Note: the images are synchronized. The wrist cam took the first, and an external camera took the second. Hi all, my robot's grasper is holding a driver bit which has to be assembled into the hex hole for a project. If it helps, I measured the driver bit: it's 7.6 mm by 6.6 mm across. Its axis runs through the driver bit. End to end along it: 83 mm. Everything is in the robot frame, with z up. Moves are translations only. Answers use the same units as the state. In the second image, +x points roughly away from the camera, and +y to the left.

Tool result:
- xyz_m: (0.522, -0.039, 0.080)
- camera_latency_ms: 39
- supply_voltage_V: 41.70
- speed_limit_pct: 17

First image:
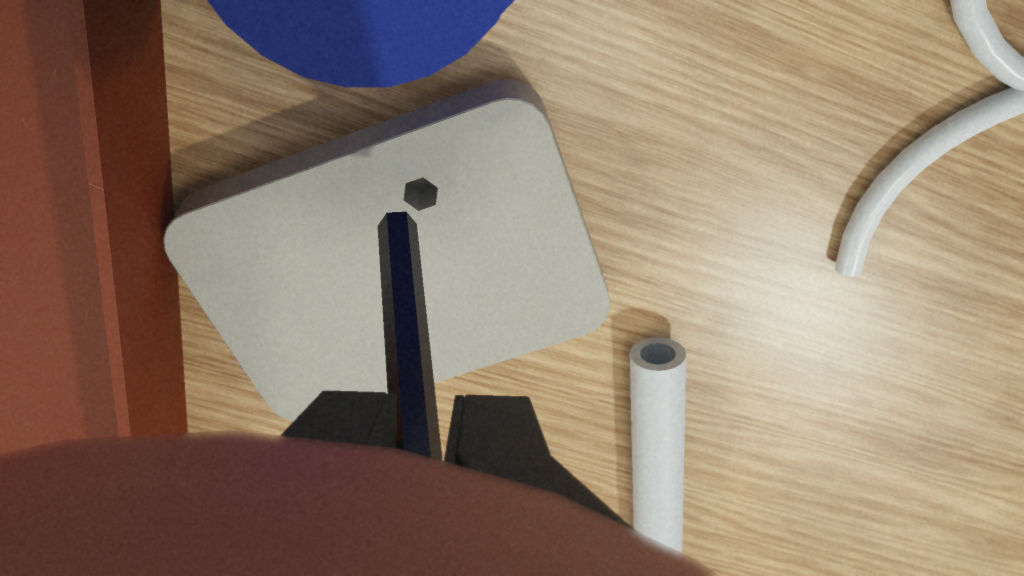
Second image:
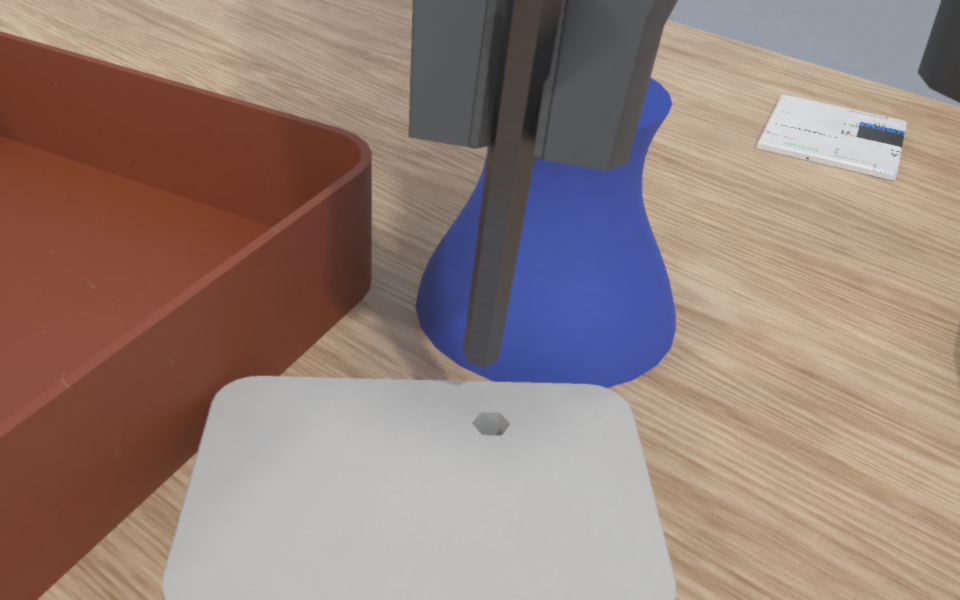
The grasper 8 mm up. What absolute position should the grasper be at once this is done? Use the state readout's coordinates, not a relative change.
(0.522, -0.039, 0.088)
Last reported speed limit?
17%
